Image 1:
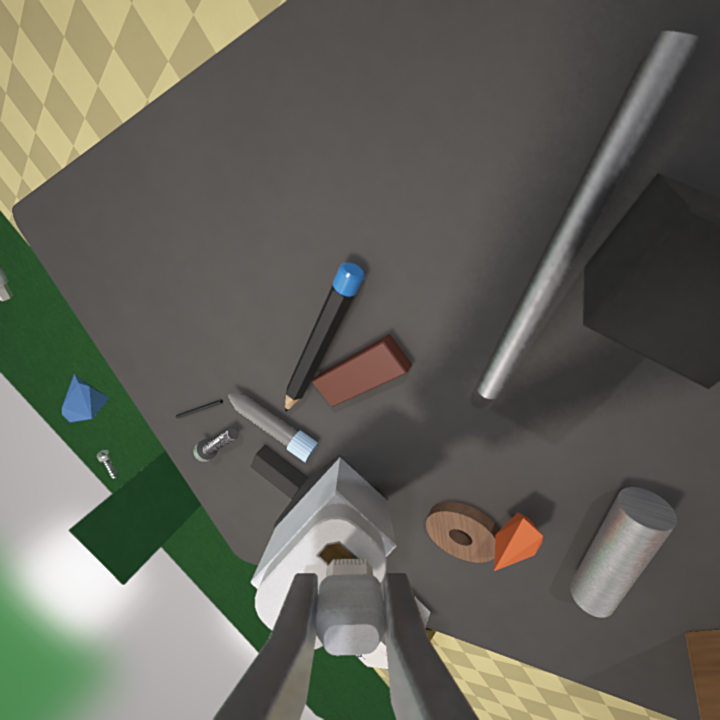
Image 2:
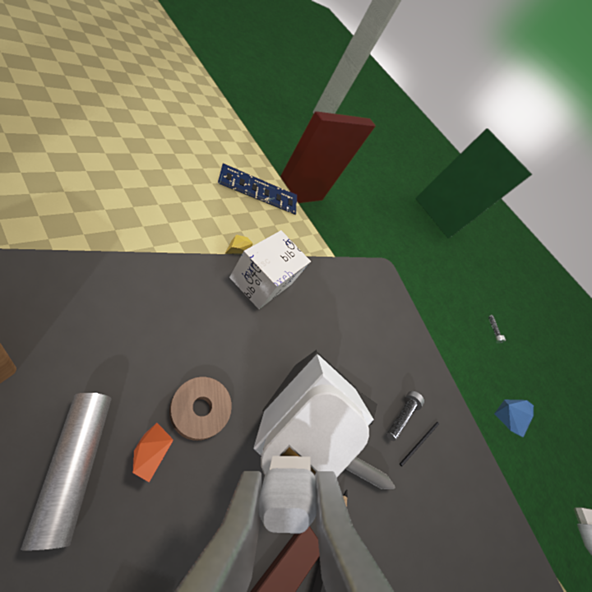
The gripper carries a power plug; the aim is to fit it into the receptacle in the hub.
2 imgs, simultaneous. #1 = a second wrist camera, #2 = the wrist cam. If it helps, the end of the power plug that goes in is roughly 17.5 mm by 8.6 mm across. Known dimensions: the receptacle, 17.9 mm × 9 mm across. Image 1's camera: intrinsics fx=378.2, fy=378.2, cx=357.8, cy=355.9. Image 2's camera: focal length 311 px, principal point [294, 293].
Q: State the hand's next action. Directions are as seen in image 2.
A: Turn the power plug 43 degrees clockwise, as seen from its back end. Shift the power plug 3 mm right and 2 mm away from the camera. Then guide it straight in.
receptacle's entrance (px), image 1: [343, 562]
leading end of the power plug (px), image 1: [349, 569]
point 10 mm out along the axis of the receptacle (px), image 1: [342, 577]
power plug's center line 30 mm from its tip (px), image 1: [351, 626]
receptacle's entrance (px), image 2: [296, 466]
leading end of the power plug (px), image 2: [291, 465]
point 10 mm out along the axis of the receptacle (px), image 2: [296, 479]
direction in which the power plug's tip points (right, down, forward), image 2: [0.04, 0.01, 1.00]
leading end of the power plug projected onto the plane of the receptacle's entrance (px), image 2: [291, 462]
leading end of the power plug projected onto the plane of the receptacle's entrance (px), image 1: [349, 566]
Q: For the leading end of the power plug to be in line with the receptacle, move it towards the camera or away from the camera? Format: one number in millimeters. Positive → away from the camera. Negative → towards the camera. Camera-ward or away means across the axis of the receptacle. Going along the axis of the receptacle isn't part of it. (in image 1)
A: -2
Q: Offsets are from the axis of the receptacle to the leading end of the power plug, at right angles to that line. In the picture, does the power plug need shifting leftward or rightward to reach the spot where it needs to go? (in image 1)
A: It needs shifting leftward.
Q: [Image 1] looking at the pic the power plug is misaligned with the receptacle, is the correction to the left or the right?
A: to the left
